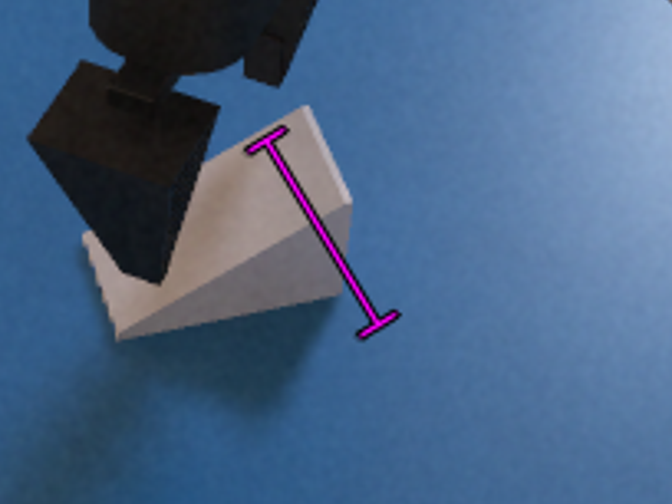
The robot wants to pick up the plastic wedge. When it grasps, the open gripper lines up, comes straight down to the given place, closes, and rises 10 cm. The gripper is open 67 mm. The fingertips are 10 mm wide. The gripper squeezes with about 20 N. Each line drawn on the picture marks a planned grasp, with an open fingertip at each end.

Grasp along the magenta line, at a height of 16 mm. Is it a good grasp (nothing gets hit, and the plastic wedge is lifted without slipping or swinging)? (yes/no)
yes
